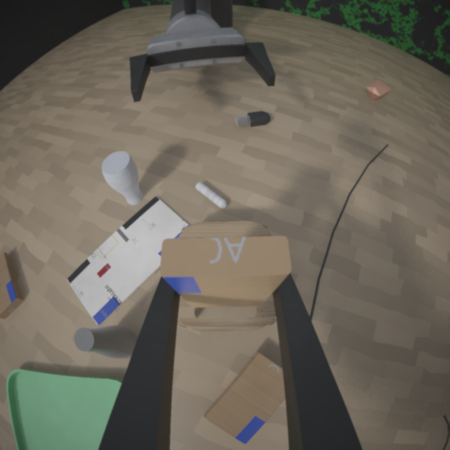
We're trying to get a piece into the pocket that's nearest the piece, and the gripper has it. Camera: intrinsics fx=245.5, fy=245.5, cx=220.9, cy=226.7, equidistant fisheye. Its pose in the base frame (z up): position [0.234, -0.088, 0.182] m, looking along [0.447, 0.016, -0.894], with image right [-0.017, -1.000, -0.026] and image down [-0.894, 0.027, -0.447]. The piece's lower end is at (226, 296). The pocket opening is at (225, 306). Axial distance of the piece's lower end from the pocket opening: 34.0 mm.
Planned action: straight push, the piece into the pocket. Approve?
Yes. It's lined up and straight, so push it straight in.

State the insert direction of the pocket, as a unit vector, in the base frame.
[0.00, 0.00, -1.00]

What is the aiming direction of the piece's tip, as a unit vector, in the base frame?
[0.00, 0.00, -1.00]

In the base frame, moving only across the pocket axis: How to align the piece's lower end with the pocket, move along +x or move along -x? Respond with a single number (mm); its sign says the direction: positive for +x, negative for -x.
-0.7
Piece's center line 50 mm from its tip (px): (225, 266)
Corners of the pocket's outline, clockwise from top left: (194, 295), (256, 294), (257, 317), (194, 318)
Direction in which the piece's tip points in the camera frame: [0.02, 0.45, 0.89]
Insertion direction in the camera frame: [0.03, 0.45, 0.89]
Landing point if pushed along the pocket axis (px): (226, 305)
